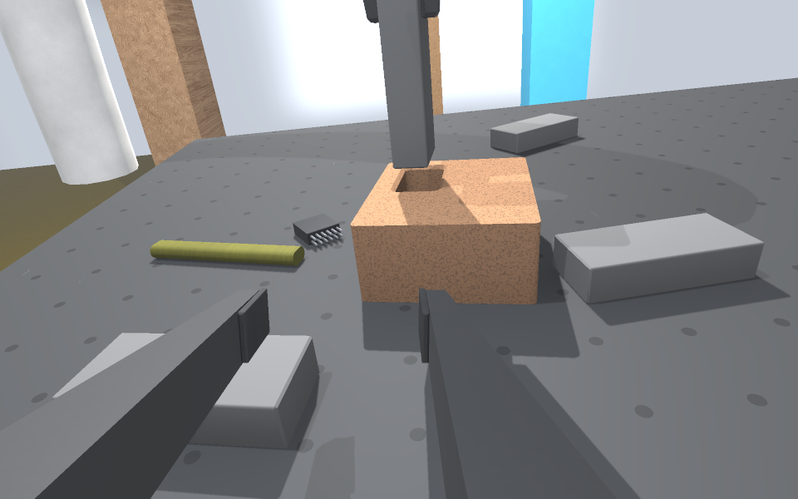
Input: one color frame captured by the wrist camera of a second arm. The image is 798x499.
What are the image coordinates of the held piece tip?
x=415, y=158

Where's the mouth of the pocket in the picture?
x=420, y=177

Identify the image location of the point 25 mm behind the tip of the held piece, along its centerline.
x=411, y=111

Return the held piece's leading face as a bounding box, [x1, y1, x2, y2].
[394, 149, 433, 168]

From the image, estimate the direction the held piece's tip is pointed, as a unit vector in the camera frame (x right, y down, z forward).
[0.09, 0.89, 0.45]

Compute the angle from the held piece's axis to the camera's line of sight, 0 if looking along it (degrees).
74

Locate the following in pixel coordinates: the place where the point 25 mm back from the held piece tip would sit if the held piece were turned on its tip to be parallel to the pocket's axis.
x=411, y=111

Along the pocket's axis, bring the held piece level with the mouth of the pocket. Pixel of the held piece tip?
x=416, y=178

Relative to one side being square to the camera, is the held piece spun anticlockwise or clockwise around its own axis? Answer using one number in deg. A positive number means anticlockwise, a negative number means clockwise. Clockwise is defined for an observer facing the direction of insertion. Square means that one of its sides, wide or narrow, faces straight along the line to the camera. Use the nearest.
-9

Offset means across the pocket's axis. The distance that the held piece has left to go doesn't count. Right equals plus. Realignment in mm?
2.0 mm

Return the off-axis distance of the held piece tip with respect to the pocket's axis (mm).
2.3
